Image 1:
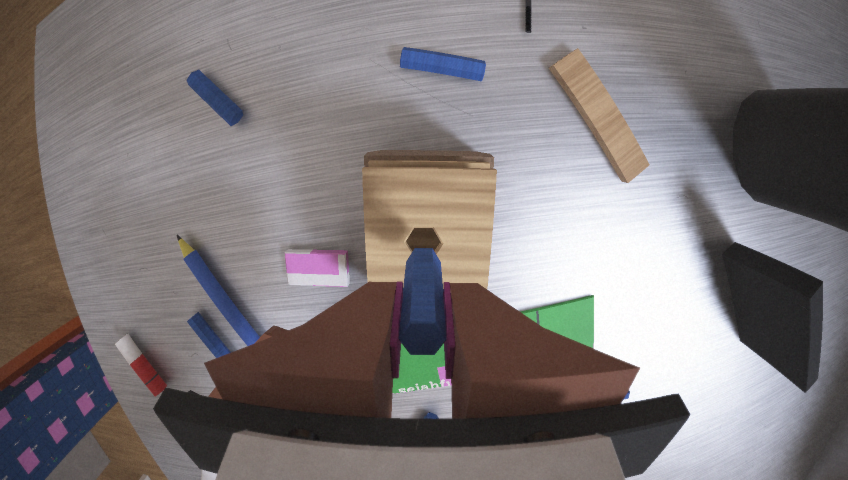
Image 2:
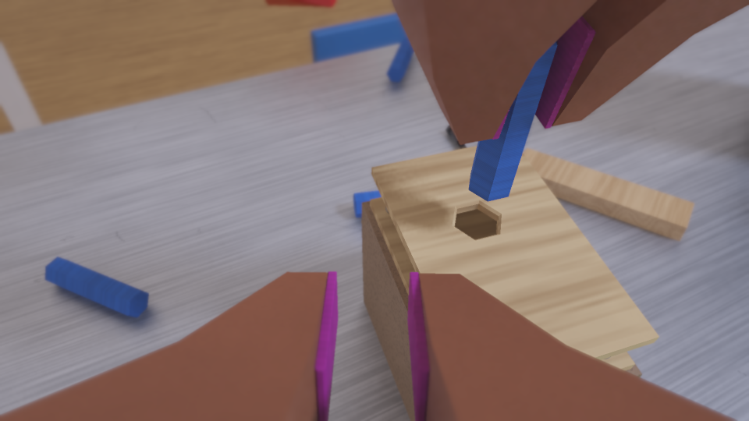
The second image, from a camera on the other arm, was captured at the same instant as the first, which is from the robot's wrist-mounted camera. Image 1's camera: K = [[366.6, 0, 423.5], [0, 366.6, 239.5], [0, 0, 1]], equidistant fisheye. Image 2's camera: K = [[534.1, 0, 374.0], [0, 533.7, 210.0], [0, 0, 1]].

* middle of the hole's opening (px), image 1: (423, 243)
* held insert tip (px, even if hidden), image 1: (423, 261)
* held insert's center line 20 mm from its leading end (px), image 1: (423, 293)
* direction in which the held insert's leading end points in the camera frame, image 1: [0.00, -0.37, 0.93]
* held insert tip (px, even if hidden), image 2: (488, 186)
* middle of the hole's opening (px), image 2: (477, 219)
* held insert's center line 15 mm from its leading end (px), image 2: (502, 137)
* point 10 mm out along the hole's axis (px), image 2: (484, 192)
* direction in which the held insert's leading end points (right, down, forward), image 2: [-0.03, 0.66, 0.75]
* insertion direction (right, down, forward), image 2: [-0.03, 0.66, 0.75]
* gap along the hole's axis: 12.7 mm
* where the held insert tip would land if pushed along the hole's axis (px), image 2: (479, 221)
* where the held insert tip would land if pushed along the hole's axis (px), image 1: (423, 245)

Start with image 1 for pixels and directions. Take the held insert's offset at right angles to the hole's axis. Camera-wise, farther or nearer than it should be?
Farther

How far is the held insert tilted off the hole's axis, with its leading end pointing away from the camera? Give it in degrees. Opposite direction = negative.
0

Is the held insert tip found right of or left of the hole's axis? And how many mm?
0.2 mm right
